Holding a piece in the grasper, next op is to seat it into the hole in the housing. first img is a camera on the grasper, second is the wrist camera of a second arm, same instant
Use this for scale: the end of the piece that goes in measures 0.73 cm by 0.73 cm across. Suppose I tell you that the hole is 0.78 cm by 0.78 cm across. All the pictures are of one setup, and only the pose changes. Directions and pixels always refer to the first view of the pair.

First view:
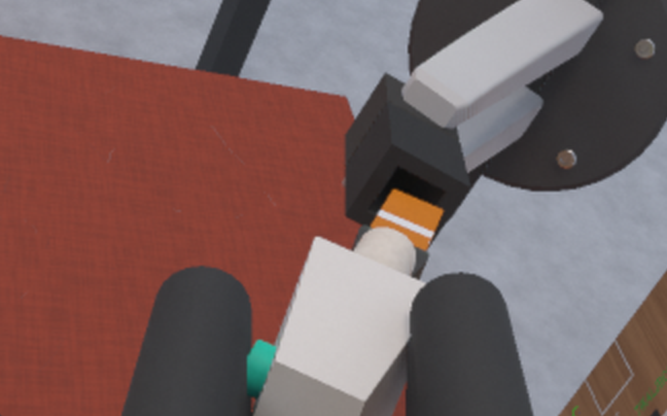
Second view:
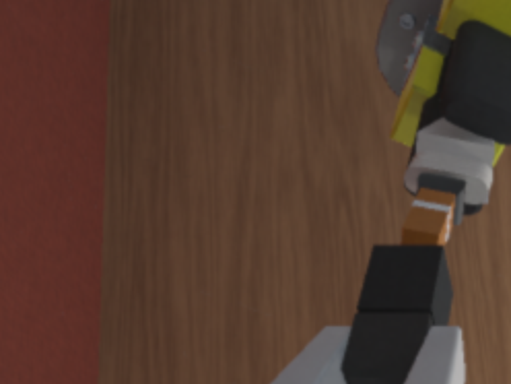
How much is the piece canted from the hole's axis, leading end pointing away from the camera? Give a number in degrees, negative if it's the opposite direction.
+10
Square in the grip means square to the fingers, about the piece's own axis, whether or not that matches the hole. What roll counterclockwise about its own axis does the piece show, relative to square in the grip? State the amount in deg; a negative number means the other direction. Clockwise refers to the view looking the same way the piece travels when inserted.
-19
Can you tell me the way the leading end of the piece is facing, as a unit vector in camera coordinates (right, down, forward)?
[0.24, -0.18, 0.96]

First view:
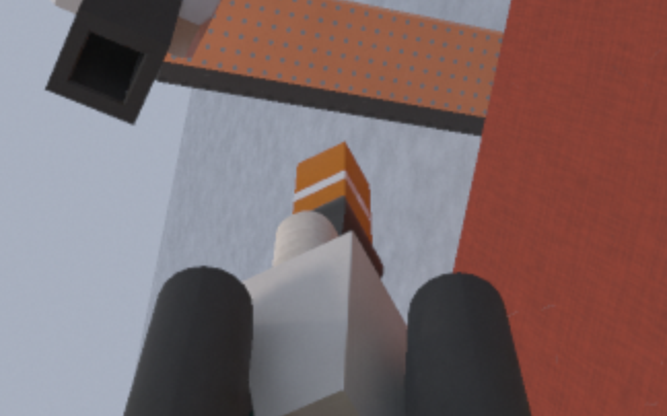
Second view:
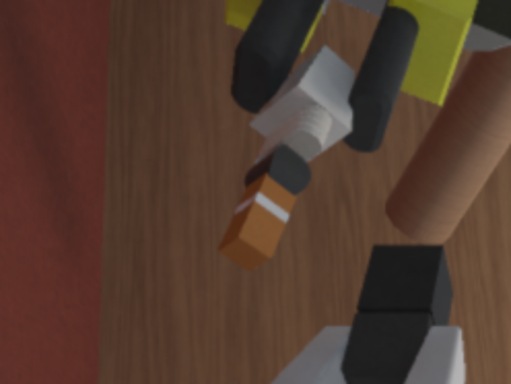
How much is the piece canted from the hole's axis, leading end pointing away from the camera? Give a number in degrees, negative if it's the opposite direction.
+4
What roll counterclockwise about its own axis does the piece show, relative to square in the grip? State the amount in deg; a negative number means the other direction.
+29
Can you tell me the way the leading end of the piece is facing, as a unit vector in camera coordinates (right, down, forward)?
[0.02, -0.32, 0.95]
